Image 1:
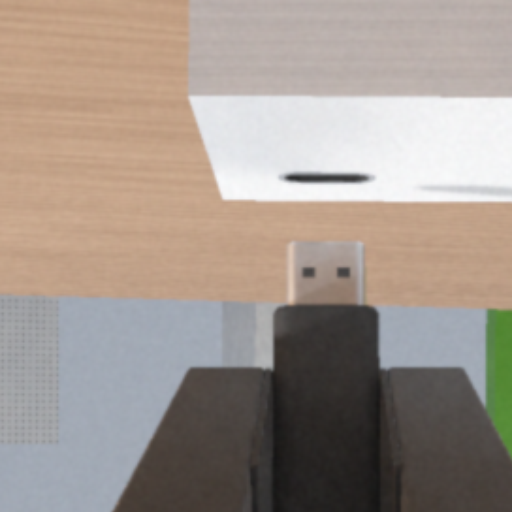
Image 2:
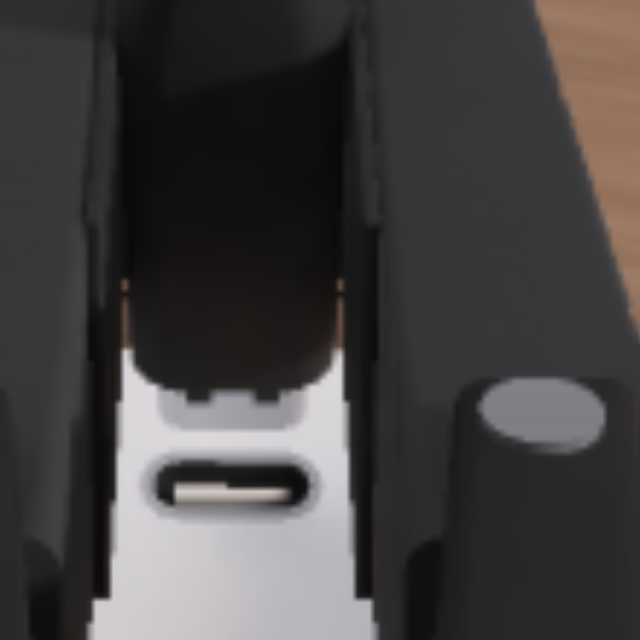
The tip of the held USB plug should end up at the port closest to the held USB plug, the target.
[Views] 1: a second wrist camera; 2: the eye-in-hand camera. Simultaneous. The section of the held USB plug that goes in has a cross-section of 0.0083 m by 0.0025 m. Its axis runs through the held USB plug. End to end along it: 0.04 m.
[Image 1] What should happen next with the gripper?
It's lined up and straight, so guide it straight in.
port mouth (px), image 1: [326, 177]
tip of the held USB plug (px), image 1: [326, 243]
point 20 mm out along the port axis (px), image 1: [325, 366]
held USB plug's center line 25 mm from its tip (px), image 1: [326, 480]
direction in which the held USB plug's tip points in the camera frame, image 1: [0.00, -1.00, 0.06]
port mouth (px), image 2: [231, 485]
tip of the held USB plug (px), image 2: [232, 412]
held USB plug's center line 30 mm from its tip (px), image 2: [232, 71]
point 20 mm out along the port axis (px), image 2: [234, 280]
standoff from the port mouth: 6.9 mm
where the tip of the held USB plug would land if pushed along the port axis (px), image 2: [231, 480]
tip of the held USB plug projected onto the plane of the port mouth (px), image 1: [326, 178]
